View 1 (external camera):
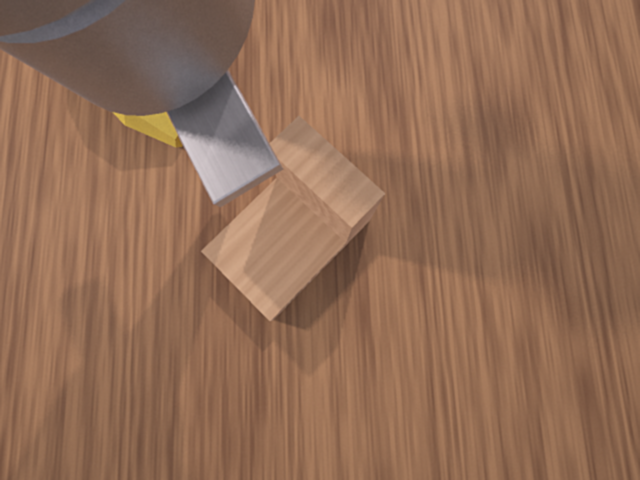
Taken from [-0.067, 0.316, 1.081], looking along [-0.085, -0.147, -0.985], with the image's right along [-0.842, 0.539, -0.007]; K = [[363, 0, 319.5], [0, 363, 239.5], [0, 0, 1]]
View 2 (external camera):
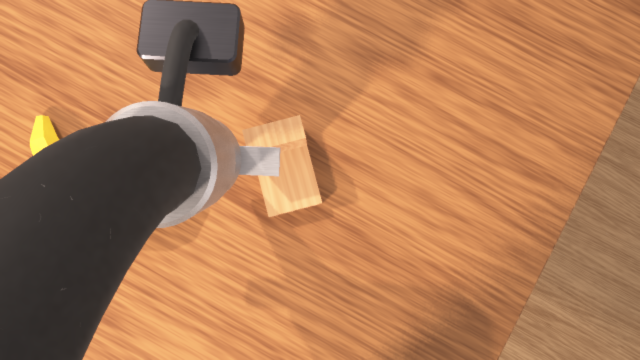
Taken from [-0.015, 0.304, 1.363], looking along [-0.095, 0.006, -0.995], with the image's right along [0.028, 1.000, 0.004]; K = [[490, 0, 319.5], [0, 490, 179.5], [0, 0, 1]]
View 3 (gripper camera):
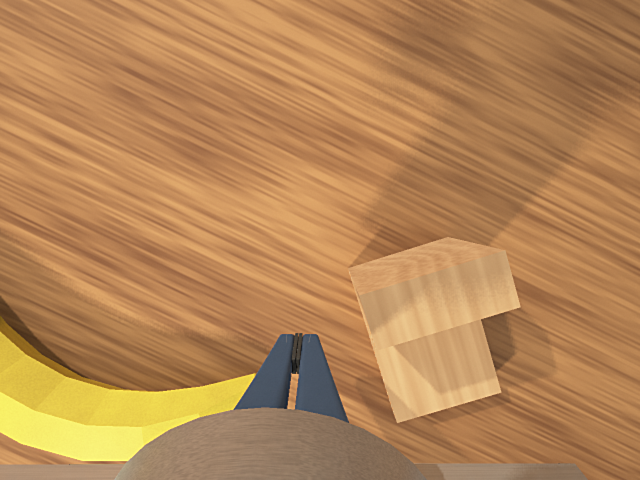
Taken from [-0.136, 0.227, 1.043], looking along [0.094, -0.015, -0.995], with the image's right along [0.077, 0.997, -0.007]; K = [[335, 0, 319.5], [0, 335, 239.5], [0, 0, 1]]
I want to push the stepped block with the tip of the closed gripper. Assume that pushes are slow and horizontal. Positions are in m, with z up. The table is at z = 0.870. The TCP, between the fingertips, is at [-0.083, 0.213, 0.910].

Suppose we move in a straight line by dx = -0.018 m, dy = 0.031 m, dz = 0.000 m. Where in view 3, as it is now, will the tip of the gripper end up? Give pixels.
[372, 292]

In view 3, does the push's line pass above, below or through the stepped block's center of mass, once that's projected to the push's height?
Above it

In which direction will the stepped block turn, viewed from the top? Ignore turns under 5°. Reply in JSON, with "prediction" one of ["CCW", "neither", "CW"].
{"prediction": "CW"}
